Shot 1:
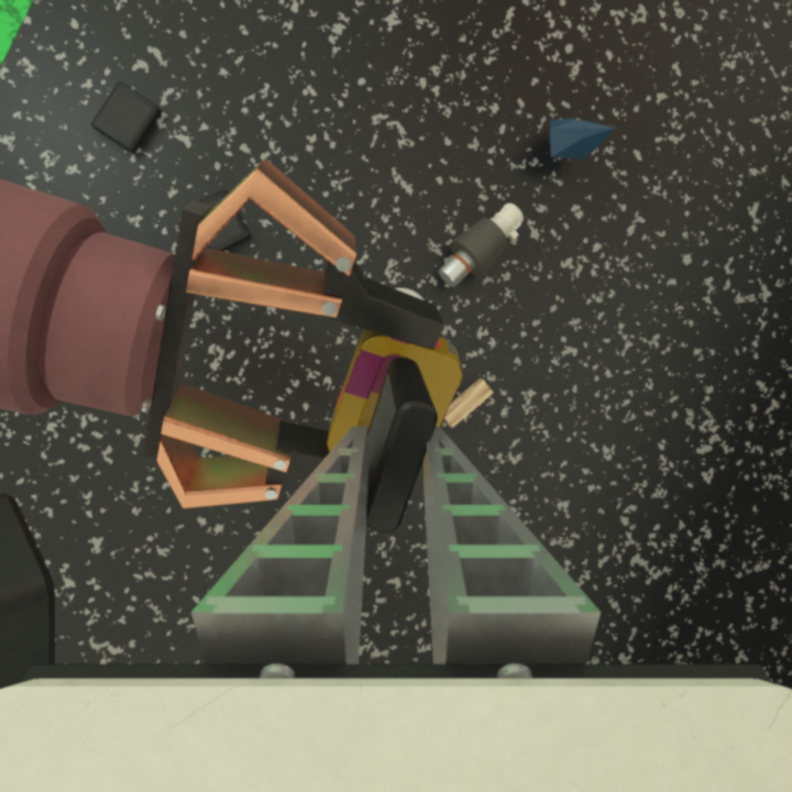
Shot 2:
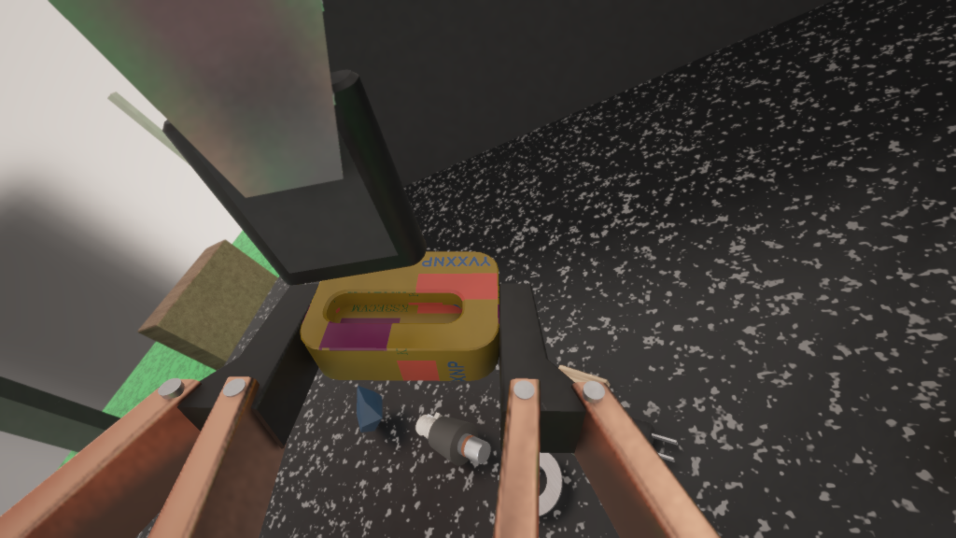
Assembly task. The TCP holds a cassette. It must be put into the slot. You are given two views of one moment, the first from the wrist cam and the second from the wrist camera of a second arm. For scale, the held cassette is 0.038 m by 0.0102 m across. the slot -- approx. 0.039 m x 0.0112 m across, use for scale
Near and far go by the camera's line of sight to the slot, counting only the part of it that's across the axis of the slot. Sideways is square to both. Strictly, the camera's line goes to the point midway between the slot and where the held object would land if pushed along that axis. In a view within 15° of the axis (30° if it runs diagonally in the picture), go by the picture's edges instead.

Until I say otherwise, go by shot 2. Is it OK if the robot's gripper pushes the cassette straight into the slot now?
Not yet. Swing the cassette's rear end 9° to the right and 5° nearer to the camera, pivoting on its leading end. Roll it 2° clockwise, as seen from its rear end. Shift the cassette 6 mm to the right and 3 mm nearer to the camera. Then slide it straight in.

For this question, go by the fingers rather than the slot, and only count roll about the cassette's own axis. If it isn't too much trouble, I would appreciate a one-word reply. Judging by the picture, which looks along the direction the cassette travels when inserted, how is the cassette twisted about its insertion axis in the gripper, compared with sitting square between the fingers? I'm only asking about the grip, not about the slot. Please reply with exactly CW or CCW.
CW
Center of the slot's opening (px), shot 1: [383, 403]
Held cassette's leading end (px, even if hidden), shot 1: [389, 410]
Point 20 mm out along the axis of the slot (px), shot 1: [382, 433]
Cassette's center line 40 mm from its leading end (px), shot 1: [399, 467]
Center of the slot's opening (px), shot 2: [394, 305]
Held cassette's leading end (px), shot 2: [356, 264]
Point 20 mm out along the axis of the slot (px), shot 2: [379, 254]
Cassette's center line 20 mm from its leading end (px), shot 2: [317, 200]
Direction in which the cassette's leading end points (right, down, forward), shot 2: [0.21, 0.70, 0.68]
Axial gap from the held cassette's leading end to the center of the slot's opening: 16 mm
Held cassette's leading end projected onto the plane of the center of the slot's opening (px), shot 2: [370, 305]
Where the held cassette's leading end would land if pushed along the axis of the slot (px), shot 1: [390, 387]
